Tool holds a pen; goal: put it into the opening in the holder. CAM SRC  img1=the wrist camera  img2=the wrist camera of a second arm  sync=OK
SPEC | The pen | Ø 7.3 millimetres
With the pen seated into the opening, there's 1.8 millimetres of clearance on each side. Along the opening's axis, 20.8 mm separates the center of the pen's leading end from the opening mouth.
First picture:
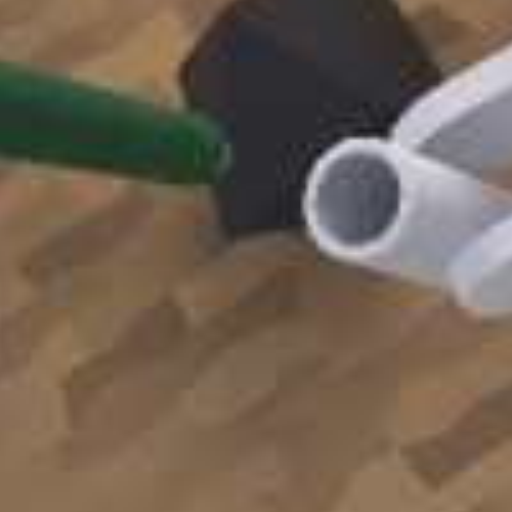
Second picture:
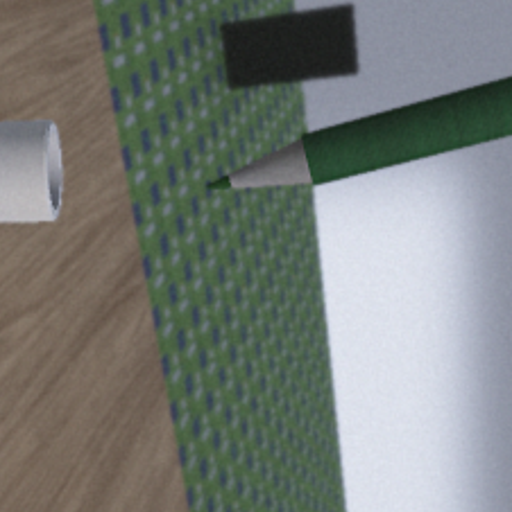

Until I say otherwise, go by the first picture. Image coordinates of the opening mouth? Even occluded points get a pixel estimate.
x=357, y=198
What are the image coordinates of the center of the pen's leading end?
x=231, y=159
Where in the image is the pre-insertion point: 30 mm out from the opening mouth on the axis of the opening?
x=216, y=149
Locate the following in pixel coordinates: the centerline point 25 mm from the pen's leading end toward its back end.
x=152, y=142
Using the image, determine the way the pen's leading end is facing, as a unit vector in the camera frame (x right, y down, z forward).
[0.33, -0.01, 0.94]
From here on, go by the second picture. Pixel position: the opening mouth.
x=54, y=170
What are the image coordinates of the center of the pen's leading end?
x=206, y=187
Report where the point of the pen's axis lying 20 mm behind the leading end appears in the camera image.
x=354, y=148
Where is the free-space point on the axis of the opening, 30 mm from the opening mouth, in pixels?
x=275, y=164
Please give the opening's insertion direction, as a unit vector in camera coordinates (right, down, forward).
[-0.99, 0.01, 0.16]
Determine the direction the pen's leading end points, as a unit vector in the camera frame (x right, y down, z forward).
[-0.92, 0.23, 0.32]
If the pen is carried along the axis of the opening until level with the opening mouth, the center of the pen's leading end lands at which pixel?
x=58, y=191
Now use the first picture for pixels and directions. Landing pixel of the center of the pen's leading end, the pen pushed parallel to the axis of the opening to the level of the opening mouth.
x=327, y=192
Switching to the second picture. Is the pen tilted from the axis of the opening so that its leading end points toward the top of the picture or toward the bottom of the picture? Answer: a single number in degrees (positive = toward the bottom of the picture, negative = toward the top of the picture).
14
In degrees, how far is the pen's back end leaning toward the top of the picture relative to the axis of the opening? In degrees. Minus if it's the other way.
14
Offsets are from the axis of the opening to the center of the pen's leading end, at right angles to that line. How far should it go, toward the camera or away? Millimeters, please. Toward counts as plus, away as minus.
+2.8 mm
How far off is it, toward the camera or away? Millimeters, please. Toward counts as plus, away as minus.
-2.8 mm
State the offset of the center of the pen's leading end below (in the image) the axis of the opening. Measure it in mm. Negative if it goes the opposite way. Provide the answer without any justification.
2.9
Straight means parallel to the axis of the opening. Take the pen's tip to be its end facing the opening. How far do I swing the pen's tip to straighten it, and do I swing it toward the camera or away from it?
8°, toward the camera
